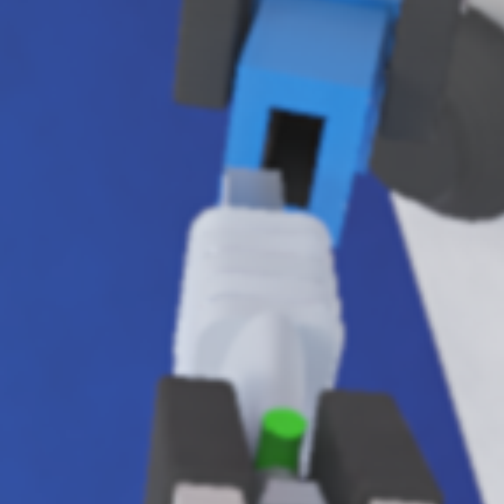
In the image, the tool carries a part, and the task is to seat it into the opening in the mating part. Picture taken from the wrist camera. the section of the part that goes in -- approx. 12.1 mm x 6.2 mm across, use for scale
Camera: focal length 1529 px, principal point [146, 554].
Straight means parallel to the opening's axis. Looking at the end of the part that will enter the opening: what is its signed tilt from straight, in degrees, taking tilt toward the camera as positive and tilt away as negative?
-4°
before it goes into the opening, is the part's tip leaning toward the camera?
no
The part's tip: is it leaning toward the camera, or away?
away
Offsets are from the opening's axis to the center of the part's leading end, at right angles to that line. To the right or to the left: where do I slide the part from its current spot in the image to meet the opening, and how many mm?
To the right, 3.5 mm
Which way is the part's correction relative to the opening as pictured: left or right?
Right
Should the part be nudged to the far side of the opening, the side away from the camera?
No
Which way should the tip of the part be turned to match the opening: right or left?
Right
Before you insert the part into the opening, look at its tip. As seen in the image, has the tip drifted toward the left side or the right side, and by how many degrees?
The left side, 10 degrees
